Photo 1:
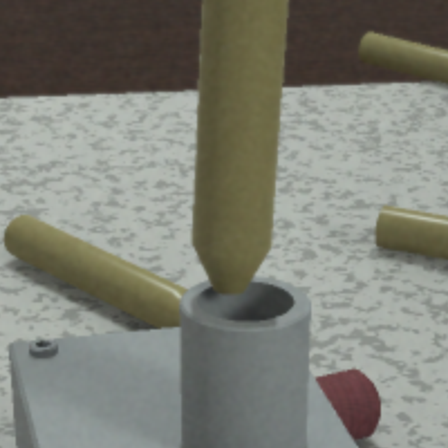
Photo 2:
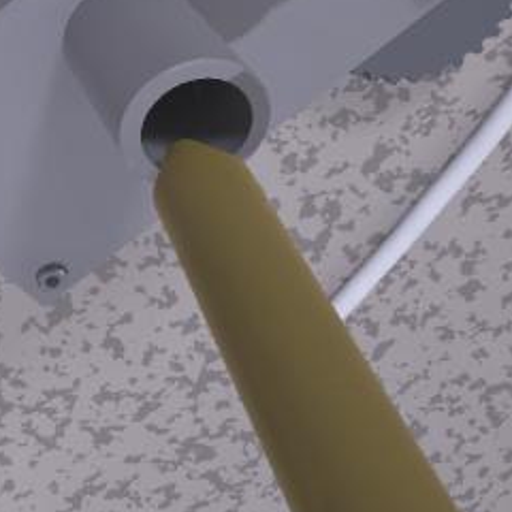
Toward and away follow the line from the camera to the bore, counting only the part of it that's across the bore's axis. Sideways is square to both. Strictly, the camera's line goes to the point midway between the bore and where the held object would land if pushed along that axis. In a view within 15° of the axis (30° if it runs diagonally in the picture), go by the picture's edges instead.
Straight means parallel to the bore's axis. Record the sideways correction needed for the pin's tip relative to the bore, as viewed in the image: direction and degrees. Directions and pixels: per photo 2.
Left, 5°
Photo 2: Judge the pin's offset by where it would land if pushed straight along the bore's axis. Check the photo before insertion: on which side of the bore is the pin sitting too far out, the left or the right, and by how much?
The left, 3 mm
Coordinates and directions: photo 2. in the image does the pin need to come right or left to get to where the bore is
right
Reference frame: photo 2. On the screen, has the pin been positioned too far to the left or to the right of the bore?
It has been positioned too far to the left.
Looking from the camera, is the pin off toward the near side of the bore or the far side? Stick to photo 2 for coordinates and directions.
Far side
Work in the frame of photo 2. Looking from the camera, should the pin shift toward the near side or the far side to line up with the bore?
Near side
